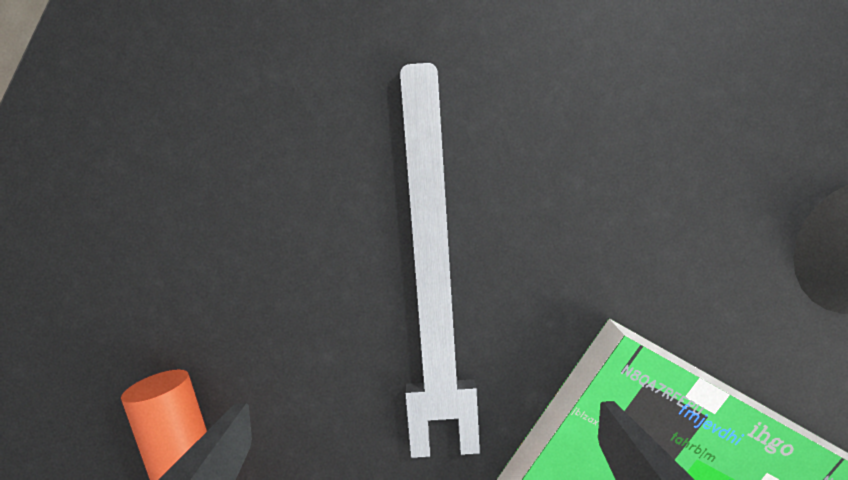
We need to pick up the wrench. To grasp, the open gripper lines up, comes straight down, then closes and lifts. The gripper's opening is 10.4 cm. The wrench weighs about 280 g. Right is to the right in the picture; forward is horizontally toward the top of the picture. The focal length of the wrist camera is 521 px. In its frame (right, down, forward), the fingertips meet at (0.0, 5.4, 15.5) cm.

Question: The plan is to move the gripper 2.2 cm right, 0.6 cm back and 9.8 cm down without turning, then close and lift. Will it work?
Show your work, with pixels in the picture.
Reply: Open fingertips: (361, 318) and (576, 316)
Their height above the table: 1.4 cm
Way in: clear.
Between the pads: nothing. They close 0.4 cm short of it.
Answer: No
